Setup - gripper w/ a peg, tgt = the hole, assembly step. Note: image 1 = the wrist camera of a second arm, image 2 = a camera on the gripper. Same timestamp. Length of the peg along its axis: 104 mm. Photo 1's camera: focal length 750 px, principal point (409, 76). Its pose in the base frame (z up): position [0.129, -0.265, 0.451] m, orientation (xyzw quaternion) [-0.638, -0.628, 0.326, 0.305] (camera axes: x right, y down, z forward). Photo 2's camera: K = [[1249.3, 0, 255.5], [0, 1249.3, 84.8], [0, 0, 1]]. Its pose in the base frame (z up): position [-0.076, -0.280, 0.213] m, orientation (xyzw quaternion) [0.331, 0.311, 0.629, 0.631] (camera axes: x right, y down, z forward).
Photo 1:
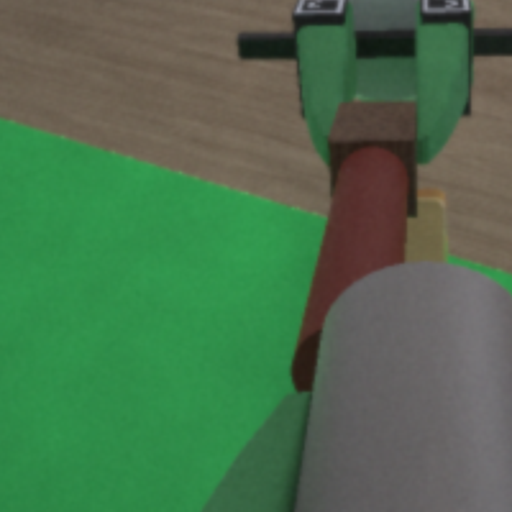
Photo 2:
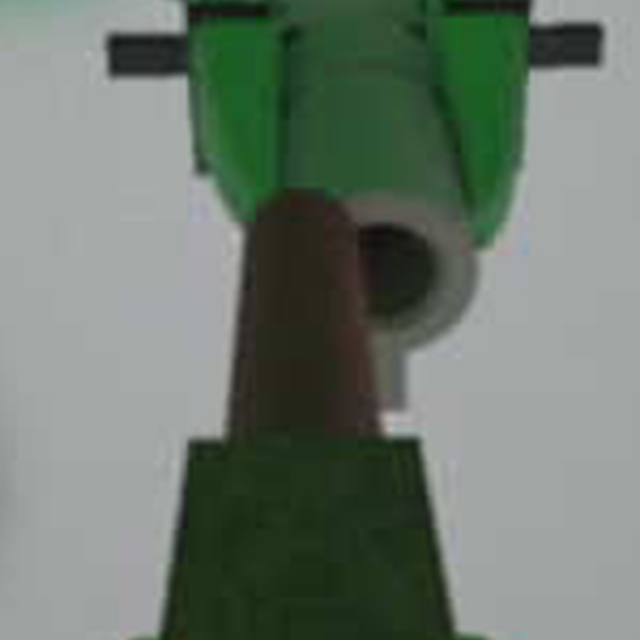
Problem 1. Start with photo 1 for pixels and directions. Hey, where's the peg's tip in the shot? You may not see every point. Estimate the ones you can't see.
(346, 373)
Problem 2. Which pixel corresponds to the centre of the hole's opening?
(425, 342)
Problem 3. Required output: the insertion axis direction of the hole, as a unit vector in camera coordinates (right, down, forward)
[-0.01, 0.44, -0.90]
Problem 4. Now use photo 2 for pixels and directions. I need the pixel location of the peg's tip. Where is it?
(300, 240)
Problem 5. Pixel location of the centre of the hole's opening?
(380, 277)
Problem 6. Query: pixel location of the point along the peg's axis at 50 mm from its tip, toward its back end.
(303, 409)
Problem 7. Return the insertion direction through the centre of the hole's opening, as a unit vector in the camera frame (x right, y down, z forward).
[0.02, -0.42, 0.91]
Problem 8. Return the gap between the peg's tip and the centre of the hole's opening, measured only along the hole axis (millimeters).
2 mm
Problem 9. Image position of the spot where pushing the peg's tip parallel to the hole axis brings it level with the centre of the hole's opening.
(300, 235)
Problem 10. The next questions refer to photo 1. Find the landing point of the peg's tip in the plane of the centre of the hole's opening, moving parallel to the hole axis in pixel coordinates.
(346, 381)
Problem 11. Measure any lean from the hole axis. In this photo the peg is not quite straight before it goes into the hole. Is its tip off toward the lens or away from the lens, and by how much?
Toward the lens, 10°
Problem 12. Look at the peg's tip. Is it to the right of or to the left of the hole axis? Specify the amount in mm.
left, 12 mm
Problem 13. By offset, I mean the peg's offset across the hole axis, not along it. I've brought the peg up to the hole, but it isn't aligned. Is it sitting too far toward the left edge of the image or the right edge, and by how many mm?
The left edge, 12 mm
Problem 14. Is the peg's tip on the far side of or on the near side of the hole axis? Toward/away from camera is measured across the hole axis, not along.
far side
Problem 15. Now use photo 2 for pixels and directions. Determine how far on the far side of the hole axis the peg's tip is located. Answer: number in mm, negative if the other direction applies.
-9
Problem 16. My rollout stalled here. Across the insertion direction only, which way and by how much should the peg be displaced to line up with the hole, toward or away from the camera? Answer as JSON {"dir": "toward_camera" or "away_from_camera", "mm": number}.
{"dir": "away_from_camera", "mm": 9}
